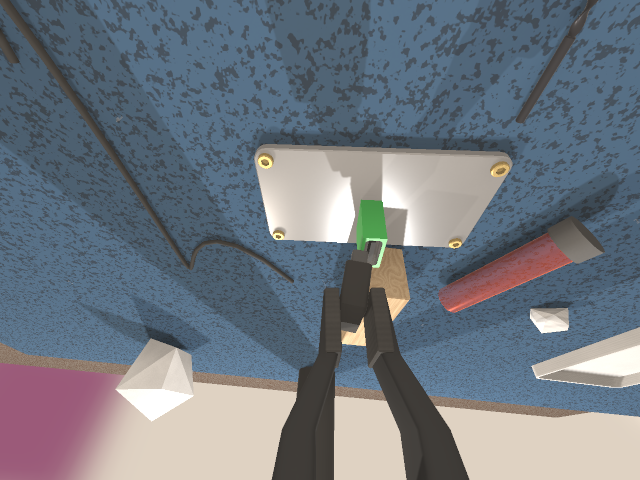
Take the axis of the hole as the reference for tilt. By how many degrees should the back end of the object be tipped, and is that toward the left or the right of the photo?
10°, toward the right.
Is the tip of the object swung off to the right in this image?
Yes.
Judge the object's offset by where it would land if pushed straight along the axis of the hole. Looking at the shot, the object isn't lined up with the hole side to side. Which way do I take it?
Right
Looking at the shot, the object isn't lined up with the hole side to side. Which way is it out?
Left
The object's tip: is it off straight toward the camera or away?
Toward, by 10°.
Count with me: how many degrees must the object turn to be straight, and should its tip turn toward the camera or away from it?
10 degrees, away from the camera.
